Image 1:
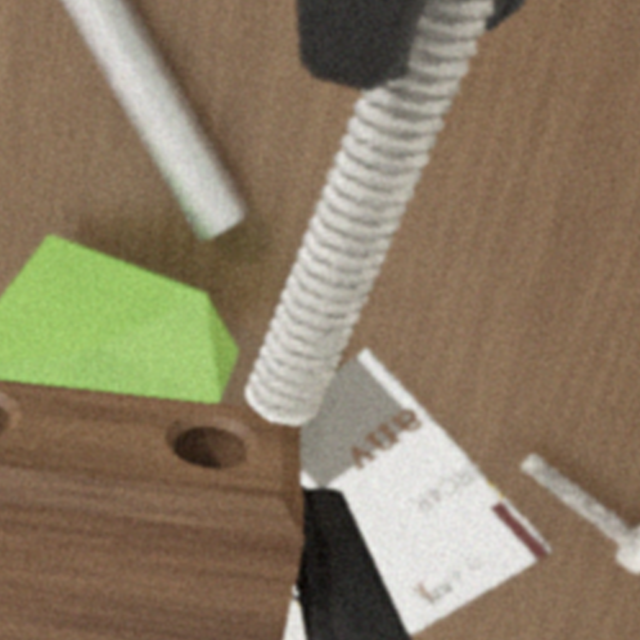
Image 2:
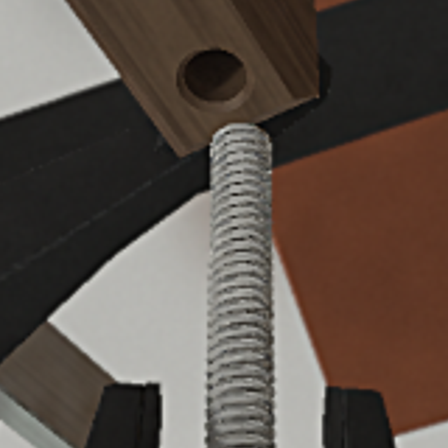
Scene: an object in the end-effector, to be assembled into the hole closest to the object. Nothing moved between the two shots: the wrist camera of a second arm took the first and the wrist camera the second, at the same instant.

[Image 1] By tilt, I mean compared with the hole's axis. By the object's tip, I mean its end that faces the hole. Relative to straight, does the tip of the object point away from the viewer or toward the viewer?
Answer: away
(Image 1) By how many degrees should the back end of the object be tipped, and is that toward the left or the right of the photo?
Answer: 10°, toward the left.
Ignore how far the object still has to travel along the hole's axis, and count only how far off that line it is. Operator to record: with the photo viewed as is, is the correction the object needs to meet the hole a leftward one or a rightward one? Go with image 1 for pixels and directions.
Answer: Leftward
